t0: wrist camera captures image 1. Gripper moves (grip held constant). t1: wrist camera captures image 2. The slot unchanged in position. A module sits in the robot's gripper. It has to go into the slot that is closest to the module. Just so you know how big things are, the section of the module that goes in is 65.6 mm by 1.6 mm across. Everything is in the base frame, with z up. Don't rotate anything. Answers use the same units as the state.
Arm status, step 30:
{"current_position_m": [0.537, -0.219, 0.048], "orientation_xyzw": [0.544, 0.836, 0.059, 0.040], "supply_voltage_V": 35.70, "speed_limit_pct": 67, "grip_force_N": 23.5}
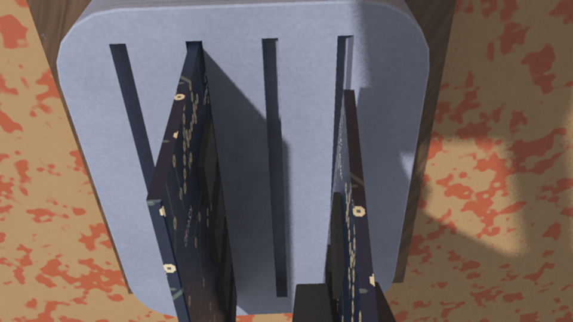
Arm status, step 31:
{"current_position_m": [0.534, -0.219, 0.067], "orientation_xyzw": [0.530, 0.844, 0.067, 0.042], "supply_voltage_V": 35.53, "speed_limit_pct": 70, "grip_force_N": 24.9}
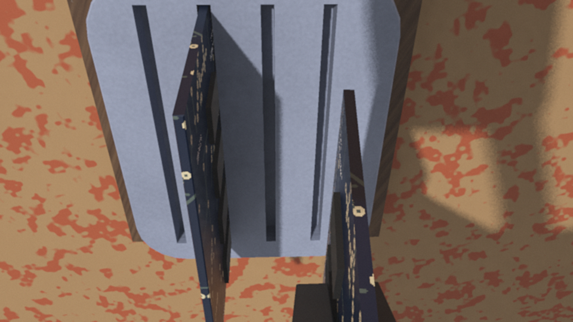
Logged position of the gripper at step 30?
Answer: [0.537, -0.219, 0.048]
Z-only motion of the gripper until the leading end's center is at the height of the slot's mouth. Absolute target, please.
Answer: [0.534, -0.219, 0.042]
